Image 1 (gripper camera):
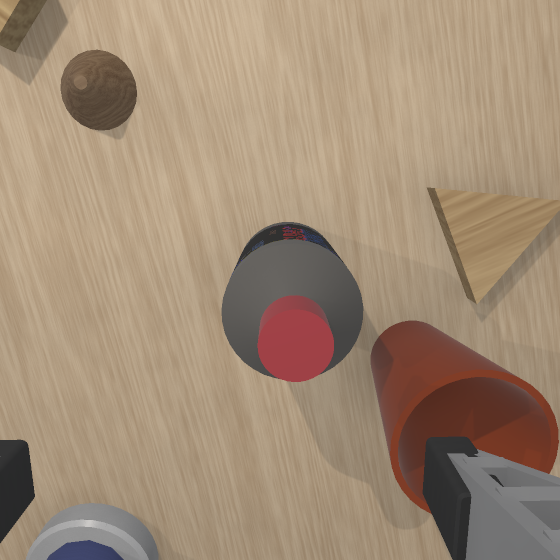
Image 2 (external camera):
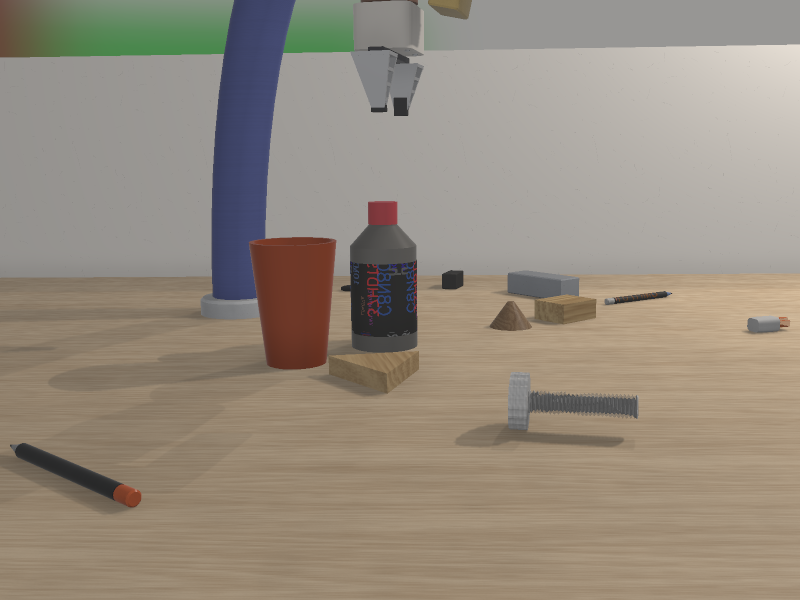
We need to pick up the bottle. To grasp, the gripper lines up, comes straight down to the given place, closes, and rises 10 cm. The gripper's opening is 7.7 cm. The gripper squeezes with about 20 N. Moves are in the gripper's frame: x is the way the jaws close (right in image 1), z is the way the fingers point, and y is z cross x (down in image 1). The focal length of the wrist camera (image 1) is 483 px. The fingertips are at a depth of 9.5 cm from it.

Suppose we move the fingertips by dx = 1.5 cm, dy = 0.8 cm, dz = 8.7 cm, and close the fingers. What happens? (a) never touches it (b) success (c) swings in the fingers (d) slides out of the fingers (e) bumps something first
b

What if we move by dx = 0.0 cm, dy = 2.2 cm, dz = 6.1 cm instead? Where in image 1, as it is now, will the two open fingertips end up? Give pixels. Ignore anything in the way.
(131, 417) and (365, 416)

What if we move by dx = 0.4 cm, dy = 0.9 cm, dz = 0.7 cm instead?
(73, 486) and (431, 483)

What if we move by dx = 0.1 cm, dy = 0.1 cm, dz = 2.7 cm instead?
(89, 407) and (395, 405)

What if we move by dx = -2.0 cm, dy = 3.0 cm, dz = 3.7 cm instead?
(38, 486) and (309, 484)

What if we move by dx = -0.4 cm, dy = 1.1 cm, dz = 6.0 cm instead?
(115, 387) and (353, 385)
